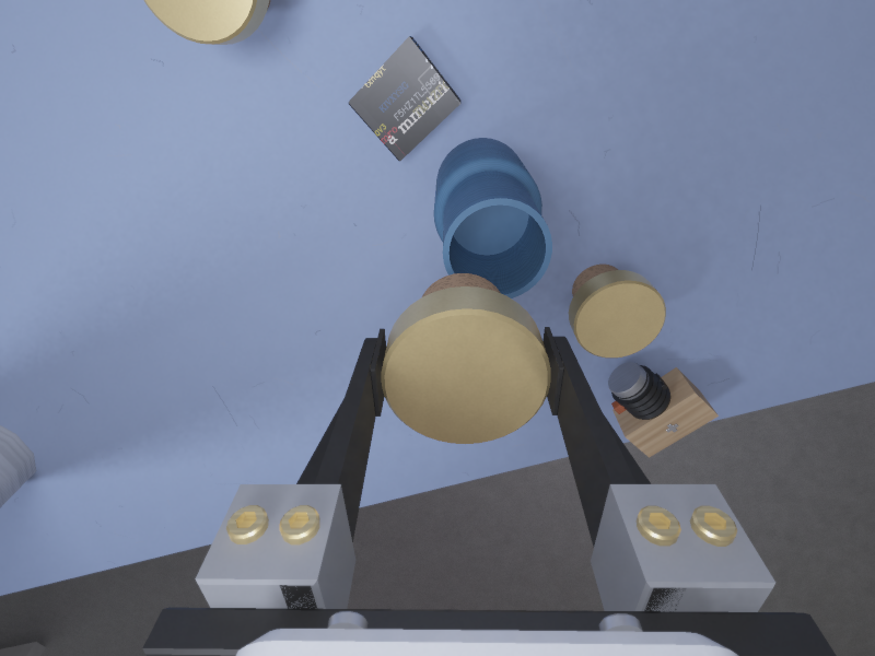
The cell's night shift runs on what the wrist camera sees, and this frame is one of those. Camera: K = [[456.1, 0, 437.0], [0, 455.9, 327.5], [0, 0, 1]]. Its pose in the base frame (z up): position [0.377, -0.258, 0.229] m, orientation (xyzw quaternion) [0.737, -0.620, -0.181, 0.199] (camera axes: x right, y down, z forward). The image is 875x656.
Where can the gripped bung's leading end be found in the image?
(461,313)

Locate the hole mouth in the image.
(497,252)

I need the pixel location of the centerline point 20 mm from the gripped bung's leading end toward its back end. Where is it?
(463,347)

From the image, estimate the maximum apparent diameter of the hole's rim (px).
97

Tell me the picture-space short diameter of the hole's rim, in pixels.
89

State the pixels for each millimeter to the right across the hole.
3.1

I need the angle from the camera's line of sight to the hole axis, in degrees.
23

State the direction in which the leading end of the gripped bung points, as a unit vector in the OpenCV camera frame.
[0.02, -0.52, 0.86]

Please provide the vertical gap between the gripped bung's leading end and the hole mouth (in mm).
10.6

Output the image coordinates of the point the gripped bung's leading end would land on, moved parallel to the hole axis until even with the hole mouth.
(461,298)

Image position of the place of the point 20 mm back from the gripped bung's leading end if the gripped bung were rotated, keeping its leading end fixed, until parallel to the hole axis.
(463,347)

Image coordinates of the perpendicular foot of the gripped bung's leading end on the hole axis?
(500,265)

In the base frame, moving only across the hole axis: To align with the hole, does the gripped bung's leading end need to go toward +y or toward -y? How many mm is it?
8.4 mm -y

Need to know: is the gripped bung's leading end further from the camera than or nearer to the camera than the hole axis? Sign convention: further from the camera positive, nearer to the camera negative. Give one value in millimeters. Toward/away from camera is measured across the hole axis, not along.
14.6

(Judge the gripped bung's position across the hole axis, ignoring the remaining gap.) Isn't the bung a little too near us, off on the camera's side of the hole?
No

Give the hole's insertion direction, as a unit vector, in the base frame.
[0.00, 0.00, -1.00]

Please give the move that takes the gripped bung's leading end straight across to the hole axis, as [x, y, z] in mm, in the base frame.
[18.4, -8.4, 0.0]

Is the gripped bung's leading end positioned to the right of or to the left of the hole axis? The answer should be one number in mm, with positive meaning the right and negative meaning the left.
-14.0
